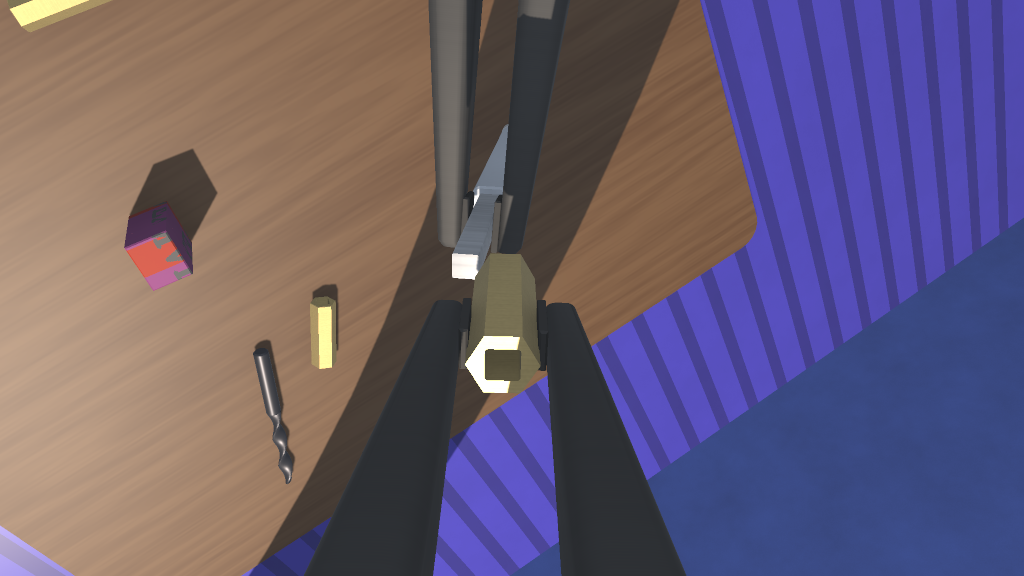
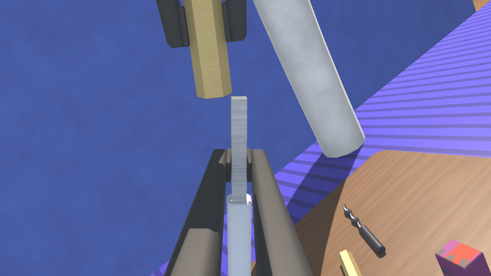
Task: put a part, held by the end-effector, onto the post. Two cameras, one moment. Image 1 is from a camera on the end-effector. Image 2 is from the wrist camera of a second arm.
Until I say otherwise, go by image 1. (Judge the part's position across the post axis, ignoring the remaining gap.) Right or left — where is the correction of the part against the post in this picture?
Left
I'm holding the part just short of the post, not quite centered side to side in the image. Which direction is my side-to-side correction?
Leftward.
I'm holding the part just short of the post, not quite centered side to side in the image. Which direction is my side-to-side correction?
Leftward.
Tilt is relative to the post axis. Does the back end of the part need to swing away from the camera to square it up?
Yes
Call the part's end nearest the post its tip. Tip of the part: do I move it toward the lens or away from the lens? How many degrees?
Toward the lens, 2.4°
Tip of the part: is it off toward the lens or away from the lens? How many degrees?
Away from the lens, 2.4°
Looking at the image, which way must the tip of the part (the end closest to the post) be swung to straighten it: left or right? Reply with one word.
right
